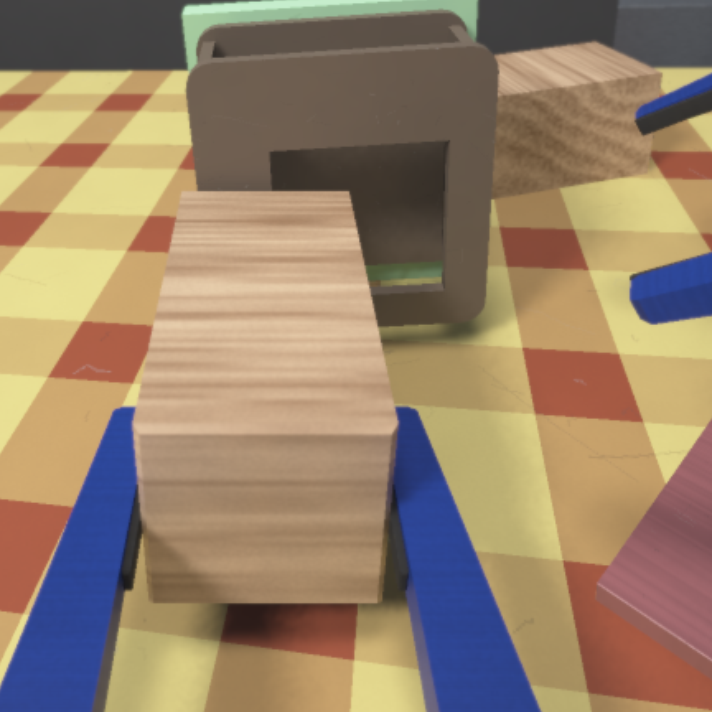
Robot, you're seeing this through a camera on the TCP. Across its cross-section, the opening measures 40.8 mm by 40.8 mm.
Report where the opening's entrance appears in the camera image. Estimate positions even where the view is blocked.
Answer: [360, 224]
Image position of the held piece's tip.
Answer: [265, 259]
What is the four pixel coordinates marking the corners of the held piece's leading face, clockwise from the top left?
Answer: [186, 193], [343, 193], [337, 321], [192, 321]
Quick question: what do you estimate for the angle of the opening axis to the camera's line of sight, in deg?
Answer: 31°
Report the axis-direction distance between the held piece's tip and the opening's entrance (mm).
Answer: 2 mm
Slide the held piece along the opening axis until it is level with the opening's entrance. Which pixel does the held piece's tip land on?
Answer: [265, 256]
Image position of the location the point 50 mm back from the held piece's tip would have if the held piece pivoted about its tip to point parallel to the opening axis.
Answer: [265, 413]
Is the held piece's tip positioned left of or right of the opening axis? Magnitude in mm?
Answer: Left, 23 mm
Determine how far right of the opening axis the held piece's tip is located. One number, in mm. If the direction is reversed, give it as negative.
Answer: -23
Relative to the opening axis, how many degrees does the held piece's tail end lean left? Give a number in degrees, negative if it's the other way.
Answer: 0
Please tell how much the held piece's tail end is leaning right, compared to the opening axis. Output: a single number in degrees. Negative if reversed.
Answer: 0
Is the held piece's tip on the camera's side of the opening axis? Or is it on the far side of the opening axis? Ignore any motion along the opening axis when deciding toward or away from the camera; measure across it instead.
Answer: Far side
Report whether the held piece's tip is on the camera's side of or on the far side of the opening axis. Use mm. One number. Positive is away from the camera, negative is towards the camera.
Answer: +6
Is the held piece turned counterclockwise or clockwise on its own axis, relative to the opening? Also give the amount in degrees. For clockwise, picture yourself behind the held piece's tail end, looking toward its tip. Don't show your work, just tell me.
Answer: Clockwise, 4°
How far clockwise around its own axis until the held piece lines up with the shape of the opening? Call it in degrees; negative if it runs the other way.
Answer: -4
